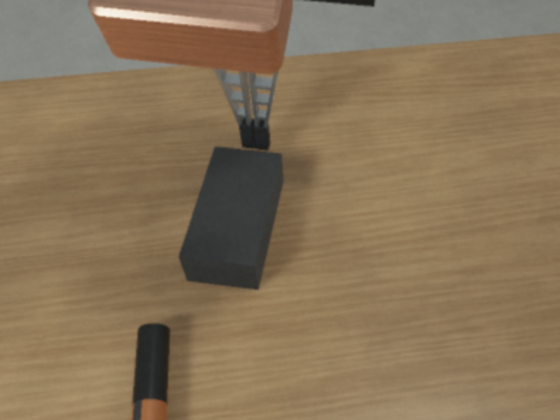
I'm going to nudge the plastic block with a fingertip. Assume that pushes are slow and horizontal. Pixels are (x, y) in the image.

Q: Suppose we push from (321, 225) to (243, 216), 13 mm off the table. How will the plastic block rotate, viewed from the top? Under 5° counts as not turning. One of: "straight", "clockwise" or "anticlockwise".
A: straight
